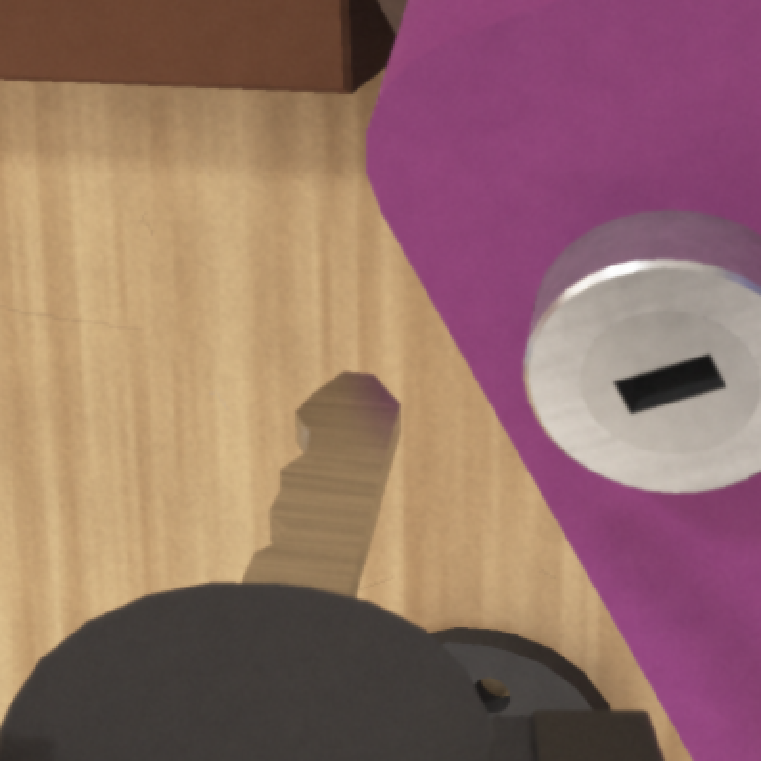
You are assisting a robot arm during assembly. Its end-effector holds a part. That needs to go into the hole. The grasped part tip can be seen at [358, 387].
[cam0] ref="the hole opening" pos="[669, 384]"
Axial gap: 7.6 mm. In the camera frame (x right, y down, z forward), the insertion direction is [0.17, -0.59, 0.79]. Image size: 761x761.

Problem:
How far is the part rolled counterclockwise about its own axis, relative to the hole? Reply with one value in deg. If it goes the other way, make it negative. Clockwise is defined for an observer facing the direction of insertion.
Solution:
-27
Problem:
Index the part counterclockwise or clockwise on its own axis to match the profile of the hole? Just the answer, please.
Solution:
counterclockwise
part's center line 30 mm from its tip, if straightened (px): [272, 701]
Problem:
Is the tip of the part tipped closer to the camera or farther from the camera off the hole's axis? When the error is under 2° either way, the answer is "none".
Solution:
none
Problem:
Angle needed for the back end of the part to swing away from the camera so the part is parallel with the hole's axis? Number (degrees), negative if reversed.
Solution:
1
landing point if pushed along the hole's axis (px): [376, 322]
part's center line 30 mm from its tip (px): [266, 693]
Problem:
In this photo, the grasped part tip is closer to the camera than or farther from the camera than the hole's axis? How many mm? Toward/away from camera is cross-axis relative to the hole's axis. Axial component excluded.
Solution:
closer, 1 mm
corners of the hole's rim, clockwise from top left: [612, 381], [710, 352], [727, 387], [630, 414]
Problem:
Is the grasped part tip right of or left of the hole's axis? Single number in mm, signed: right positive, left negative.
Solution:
-21
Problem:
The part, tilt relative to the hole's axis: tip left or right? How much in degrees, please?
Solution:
right, 1°
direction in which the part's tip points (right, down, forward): [0.18, -0.57, 0.80]
